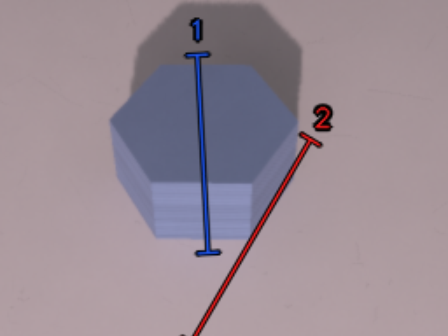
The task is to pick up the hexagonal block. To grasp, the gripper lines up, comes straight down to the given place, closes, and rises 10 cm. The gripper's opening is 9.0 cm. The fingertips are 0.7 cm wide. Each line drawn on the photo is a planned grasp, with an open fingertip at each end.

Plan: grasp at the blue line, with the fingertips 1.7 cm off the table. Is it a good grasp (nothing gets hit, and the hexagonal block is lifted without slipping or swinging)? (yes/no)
yes
